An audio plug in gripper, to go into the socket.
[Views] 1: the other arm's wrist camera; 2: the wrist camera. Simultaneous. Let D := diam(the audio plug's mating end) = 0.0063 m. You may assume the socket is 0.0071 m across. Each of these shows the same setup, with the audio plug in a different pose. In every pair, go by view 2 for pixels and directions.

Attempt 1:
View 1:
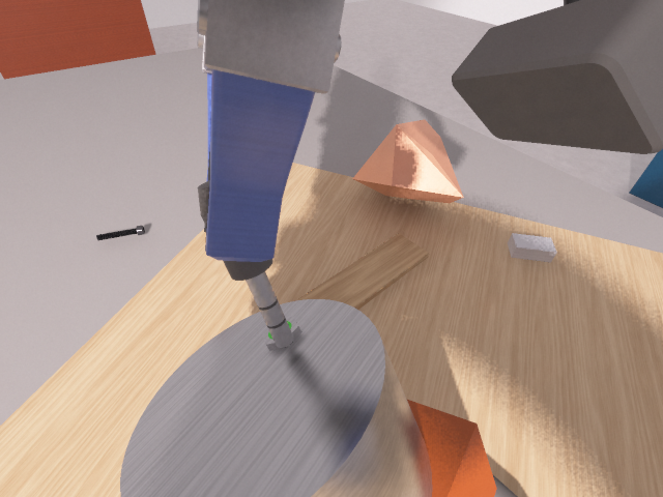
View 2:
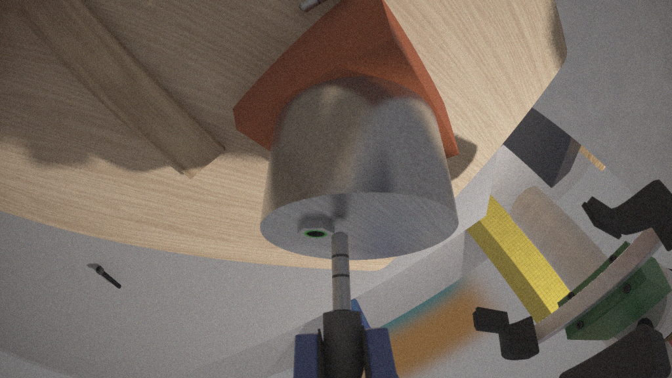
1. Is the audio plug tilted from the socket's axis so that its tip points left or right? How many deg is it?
Left, 2°
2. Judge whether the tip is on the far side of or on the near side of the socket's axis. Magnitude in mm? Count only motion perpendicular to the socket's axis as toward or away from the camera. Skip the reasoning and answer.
Near side, 1.3 mm
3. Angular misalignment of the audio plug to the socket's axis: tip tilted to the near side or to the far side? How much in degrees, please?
Far side, 5°
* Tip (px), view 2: (339, 234)
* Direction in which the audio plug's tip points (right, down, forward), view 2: [-0.03, -0.84, 0.53]
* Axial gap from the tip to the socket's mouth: 0.3 mm

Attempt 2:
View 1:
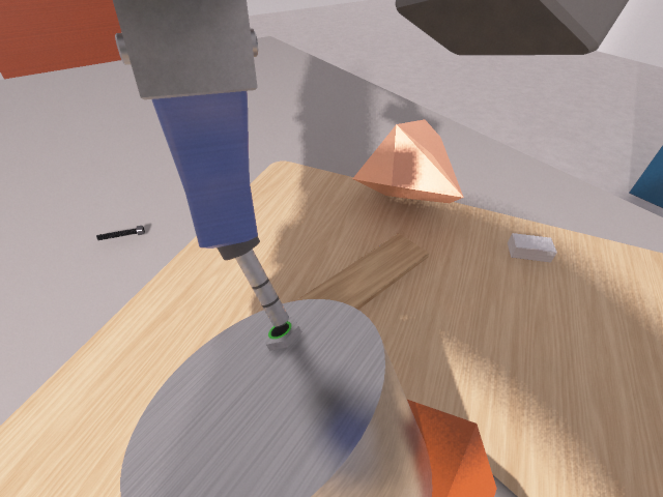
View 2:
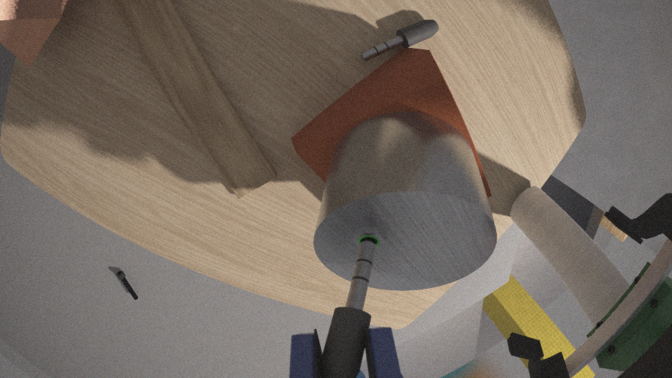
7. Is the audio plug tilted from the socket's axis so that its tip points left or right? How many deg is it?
Right, 6°
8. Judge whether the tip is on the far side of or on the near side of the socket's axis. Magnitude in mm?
Near side, 1.9 mm
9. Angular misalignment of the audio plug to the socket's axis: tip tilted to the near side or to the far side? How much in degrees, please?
0°
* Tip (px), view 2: (368, 243)
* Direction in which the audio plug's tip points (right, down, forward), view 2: [0.23, -0.72, 0.66]
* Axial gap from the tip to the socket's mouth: 2.1 mm

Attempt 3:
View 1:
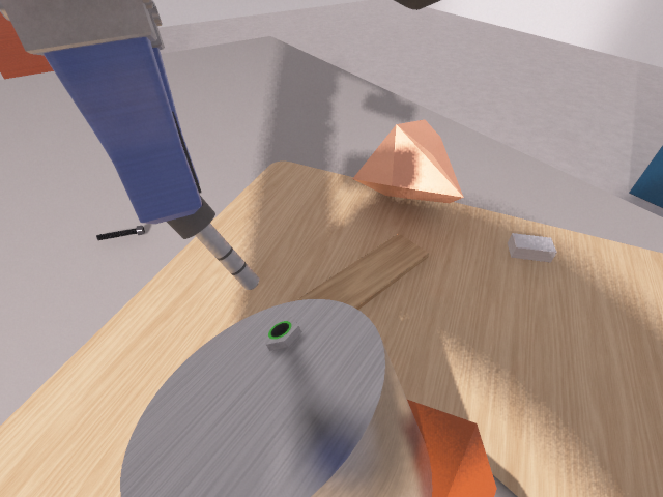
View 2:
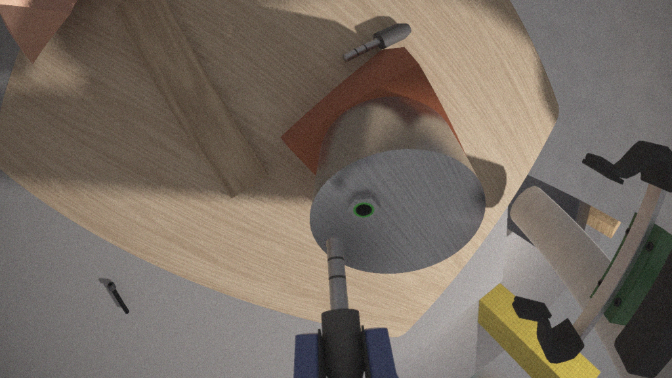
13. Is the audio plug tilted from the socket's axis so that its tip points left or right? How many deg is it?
Left, 6°
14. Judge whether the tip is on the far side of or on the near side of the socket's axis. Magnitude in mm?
Far side, 1.8 mm
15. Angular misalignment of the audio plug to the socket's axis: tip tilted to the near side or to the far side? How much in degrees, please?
Near side, 10°
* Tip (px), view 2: (334, 239)
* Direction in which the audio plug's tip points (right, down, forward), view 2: [-0.08, -0.78, 0.63]
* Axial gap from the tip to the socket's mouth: 14.8 mm

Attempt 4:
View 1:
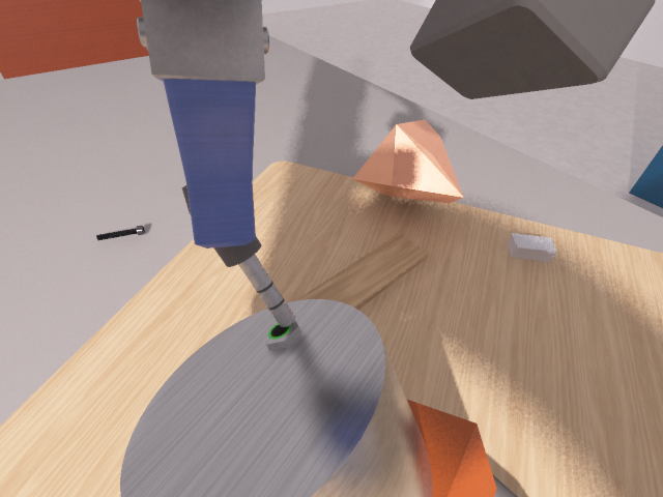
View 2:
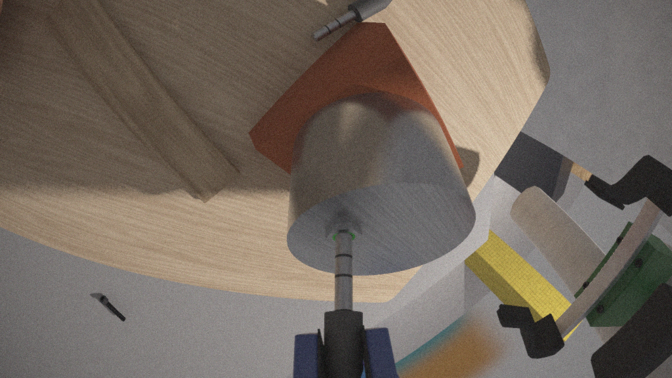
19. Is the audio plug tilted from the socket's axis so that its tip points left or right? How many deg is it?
Right, 4°
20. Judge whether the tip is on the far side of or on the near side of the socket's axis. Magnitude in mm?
Near side, 4.0 mm
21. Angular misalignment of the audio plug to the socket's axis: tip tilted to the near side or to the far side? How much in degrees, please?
Near side, 4°
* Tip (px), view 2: (343, 234)
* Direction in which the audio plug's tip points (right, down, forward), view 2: [0.01, -0.84, 0.54]
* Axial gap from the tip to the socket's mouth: 0.8 mm

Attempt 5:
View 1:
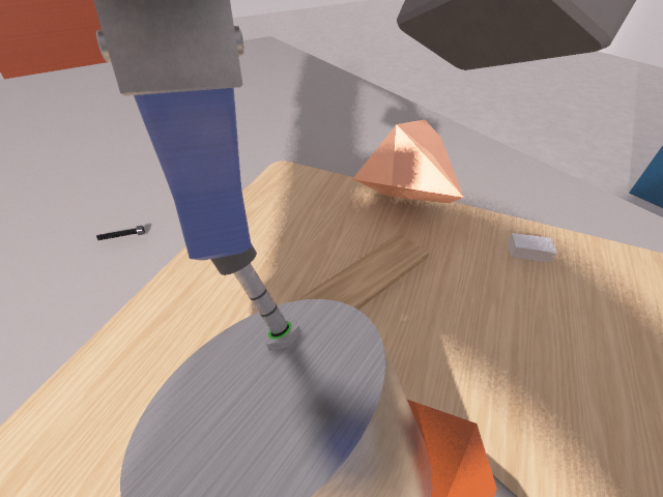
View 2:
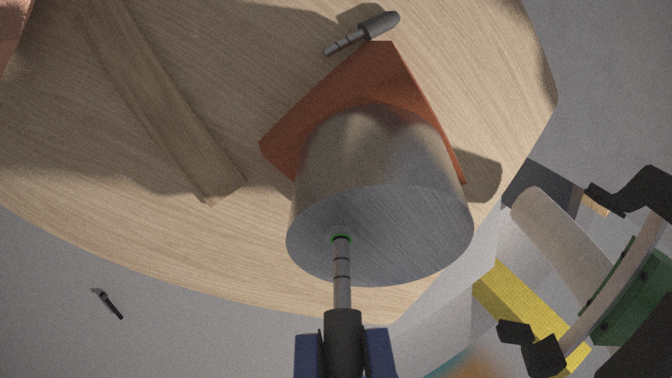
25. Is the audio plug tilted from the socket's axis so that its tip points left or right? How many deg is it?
Left, 1°
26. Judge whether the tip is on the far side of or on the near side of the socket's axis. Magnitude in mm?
Near side, 0.4 mm
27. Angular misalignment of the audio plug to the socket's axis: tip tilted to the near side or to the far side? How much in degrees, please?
Near side, 2°
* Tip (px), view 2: (341, 240)
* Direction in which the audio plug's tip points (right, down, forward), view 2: [-0.01, -0.76, 0.65]
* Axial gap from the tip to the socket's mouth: 0.2 mm
